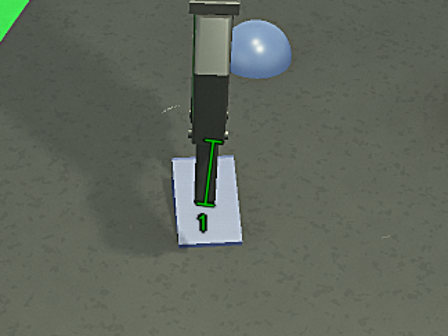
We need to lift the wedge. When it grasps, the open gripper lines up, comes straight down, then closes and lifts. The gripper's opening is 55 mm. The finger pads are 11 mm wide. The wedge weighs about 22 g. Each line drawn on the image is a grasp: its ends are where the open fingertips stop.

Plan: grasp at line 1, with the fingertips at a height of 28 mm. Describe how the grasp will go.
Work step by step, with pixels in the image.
Open fingertips: (205, 204) and (213, 141)
Way in: clear.
Between the pads: nothing. They close 4 mm short of it.
Answer: The fingers miss it, and close on air.
